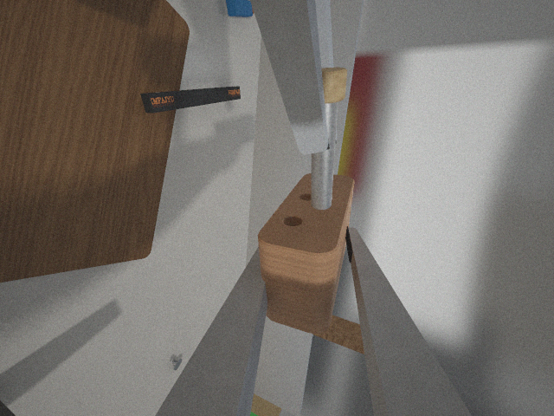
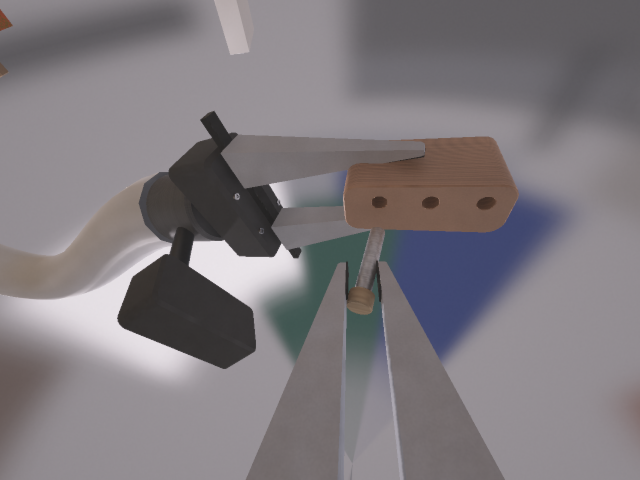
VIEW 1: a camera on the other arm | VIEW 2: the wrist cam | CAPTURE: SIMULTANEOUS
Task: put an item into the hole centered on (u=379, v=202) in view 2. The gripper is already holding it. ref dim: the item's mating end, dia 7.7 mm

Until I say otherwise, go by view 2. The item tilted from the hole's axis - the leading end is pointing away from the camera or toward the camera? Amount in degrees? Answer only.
0°
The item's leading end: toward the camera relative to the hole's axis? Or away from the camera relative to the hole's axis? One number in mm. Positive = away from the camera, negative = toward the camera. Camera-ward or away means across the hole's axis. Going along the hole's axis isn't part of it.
11.6
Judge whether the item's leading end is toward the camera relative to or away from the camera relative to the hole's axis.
away
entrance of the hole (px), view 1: (292, 220)
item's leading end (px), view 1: (321, 203)
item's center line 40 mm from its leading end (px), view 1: (325, 89)
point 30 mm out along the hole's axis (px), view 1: (292, 149)
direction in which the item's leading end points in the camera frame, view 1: [0.08, 0.81, 0.58]
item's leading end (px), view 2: (377, 231)
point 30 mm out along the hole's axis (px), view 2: (376, 247)
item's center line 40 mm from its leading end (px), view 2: (361, 298)
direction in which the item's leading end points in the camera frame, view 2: [0.31, -0.75, 0.59]
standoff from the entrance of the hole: 9.8 mm
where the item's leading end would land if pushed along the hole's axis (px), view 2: (378, 218)
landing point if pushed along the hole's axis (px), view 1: (319, 225)
